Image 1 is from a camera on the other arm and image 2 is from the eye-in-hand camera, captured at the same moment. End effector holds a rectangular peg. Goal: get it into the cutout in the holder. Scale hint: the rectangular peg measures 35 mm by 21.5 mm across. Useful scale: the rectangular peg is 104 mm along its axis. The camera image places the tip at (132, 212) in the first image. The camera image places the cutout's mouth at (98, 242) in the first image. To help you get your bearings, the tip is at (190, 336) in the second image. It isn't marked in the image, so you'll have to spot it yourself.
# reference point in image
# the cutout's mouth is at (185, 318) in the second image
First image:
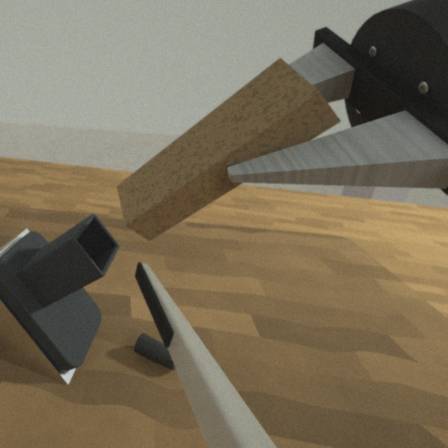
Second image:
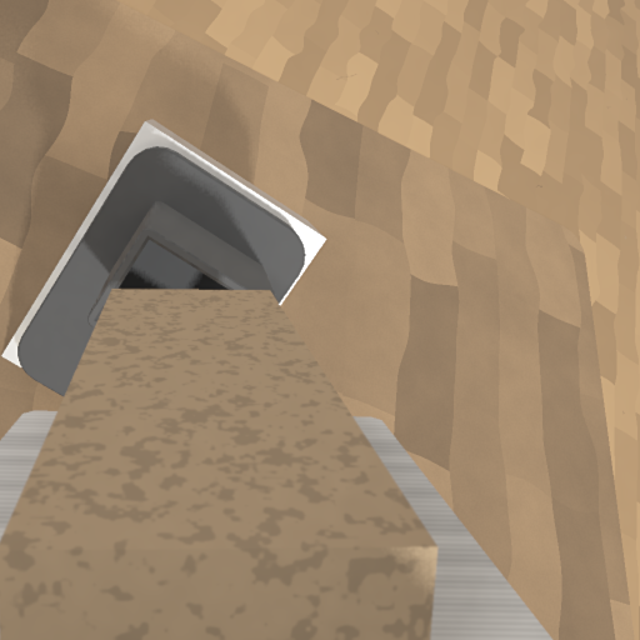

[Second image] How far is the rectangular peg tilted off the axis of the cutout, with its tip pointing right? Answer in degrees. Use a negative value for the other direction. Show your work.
Tip at (190, 336)
50 mm back along its center line: (197, 421)
If it were straight, that would be at (188, 436)
The difference has a component of 8.2 px right
At about 6.43 px/mm, that's 8.2 / 6.43 = 1.3 mm
Its rear end leans asin(1.3 / 50) = 1° that way, so its tip points left
=> -1

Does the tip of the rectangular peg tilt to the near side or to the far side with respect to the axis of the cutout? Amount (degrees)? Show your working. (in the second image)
If it were straight, the rectangular peg would be seen about 18° from end-on
It's seen about 15° from end-on
Its rear end leans 18 - 15 = 3° to the near side, so its tip points to the far side
=> Far side, 3°

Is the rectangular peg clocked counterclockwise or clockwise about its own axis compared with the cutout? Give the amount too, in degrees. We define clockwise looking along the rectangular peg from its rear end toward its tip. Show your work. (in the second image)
Across its tip, its midline runs from (112, 336) to (268, 337)
Matched to the cutout, that would run from (123, 295) to (255, 376)
So it's rolled about 32° counterclockwise
=> Counterclockwise, 32°

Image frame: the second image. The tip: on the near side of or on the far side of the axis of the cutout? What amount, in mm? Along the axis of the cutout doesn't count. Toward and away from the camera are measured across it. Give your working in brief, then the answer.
The second image: tip at (190, 336), cutout at (185, 318)
The first image: tip at (132, 212), cutout at (98, 242)
Let g be the gap along the axis, d the offset away from the second image's camera, and s the offset to the right in the second image
s ≈ 1.4 mm
In the second image it looks 4.1 mm out along the axis: 0.29 g + 0.96 d - 0.01 s = 4.1
In the first image it looks 27.4 mm out along the axis: 0.88 g + 0.32 d + 0.34 s = 27.4
Solving: g = 32.6 mm, d = -5.6 mm
=> Near side, 5.6 mm
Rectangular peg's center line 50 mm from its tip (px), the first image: (204, 162)
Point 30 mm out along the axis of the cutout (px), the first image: (135, 220)
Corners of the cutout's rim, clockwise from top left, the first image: (95, 217), (117, 244), (102, 271), (77, 239)
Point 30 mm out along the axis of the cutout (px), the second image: (183, 356)
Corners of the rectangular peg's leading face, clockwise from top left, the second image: (111, 288), (270, 290), (267, 383), (112, 382)
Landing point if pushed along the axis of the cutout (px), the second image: (191, 299)
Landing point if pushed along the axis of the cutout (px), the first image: (93, 237)
